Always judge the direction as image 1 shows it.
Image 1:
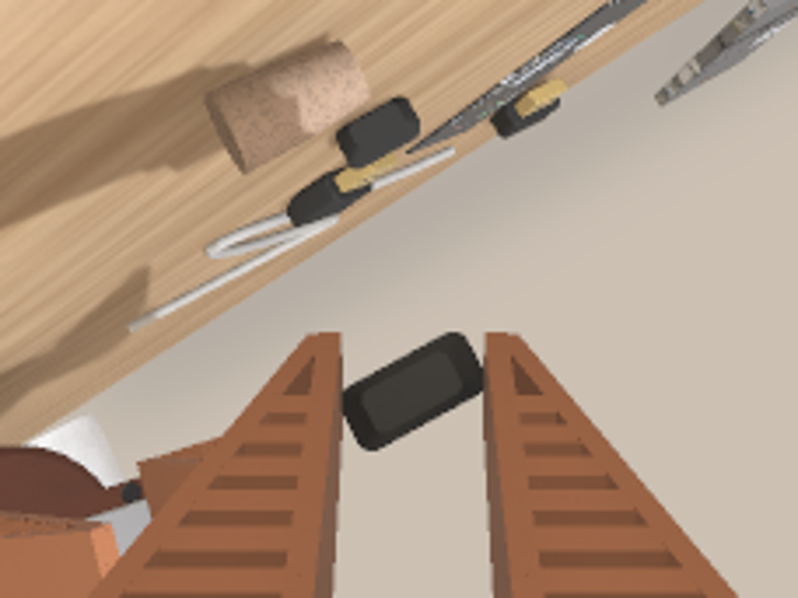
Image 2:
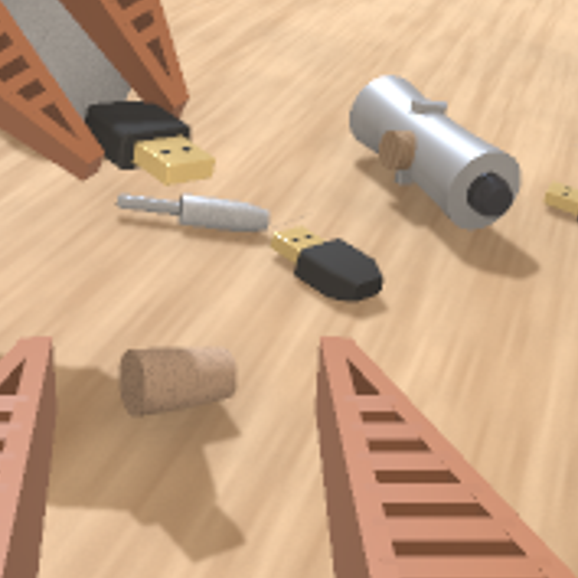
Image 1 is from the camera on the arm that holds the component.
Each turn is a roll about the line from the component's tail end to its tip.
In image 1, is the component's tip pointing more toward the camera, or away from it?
away
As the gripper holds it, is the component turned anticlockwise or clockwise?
anticlockwise
